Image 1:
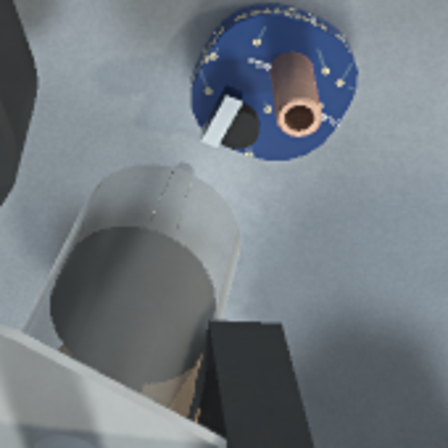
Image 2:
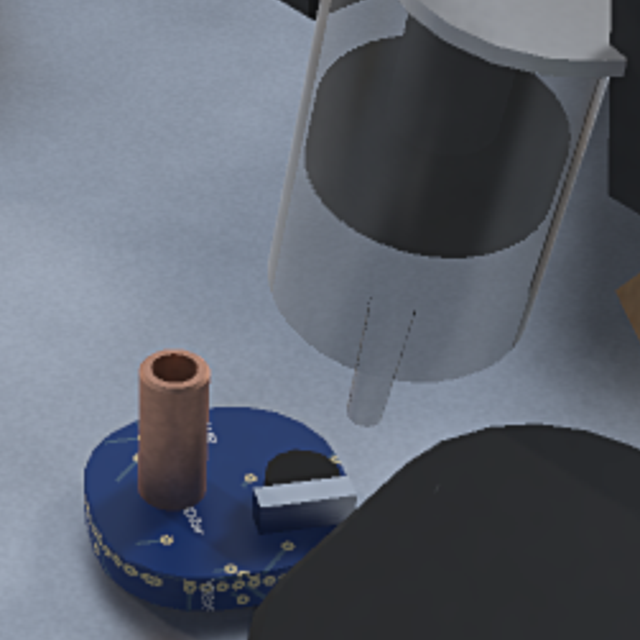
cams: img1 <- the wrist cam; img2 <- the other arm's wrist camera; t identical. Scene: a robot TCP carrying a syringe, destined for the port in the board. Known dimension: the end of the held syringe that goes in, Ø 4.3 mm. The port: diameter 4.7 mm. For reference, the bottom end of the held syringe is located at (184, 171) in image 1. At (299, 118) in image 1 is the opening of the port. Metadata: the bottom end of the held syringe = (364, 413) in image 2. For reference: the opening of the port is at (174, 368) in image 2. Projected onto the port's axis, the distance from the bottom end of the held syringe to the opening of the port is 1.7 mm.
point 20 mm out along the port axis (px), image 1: (311, 190)
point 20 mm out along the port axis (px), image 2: (178, 202)
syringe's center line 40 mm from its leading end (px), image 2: (447, 97)
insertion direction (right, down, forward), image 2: [0.04, 0.81, 0.59]
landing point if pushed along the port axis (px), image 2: (362, 427)
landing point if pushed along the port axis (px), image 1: (184, 165)
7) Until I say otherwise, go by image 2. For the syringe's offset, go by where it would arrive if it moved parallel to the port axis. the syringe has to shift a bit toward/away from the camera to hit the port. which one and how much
away, 7.4 mm
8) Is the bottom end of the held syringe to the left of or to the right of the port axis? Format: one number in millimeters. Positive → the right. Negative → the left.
18.6
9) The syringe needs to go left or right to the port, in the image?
Left
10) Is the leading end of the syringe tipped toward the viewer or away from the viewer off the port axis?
away
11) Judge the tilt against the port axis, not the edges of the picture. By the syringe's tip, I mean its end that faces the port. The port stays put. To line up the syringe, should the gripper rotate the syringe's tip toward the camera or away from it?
Rotate the tip 9° toward the camera.
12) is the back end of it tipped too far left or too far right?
right
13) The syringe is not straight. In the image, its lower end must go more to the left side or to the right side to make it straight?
right
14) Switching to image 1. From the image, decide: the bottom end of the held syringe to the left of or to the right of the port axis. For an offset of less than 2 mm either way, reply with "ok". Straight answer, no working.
left
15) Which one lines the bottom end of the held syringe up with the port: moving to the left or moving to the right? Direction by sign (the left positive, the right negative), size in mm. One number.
-18.6
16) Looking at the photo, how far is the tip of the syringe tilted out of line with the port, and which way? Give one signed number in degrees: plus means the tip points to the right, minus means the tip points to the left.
11°
